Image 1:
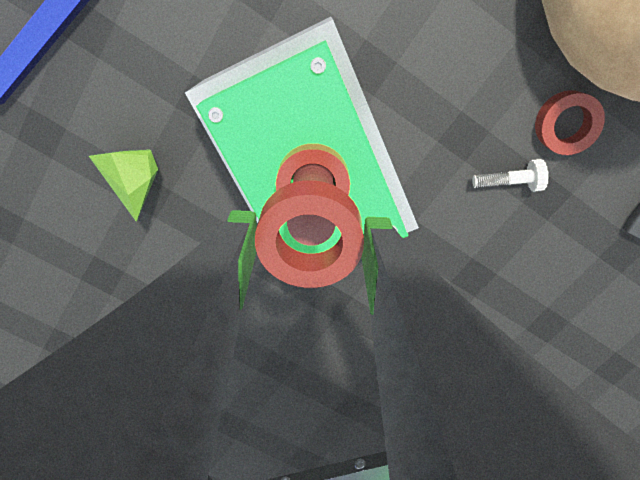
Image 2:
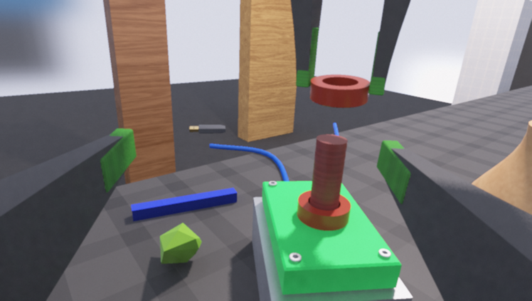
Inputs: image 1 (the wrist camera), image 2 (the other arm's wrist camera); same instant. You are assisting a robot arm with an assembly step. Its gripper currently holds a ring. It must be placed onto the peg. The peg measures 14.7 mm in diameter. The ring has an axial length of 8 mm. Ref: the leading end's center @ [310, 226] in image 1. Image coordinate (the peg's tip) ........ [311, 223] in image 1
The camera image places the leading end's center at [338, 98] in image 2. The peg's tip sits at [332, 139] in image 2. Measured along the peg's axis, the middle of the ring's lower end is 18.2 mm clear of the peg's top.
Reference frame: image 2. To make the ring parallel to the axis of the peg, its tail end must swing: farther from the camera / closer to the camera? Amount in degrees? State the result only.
Farther, 6°
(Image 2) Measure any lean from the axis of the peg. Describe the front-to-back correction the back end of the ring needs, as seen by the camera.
Leaning away from the camera
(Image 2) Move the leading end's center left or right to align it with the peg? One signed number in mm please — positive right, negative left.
-0.6
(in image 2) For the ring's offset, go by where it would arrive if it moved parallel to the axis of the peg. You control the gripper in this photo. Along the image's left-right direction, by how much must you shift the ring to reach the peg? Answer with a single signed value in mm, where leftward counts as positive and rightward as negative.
+0.6 mm
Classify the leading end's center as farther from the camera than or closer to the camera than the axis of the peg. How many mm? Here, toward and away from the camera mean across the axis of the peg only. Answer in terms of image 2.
Farther, 7.0 mm
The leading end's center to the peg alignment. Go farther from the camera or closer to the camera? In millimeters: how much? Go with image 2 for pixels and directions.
Closer, 7.0 mm
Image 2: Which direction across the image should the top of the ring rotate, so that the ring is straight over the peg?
Right
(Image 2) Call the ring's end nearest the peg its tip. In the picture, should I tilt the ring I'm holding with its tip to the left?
Yes
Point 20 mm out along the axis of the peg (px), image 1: [310, 254]
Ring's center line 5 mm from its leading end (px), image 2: [339, 88]
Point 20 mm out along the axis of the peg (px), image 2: [337, 97]
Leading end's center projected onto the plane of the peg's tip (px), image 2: [333, 134]
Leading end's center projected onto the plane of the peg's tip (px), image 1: [311, 201]
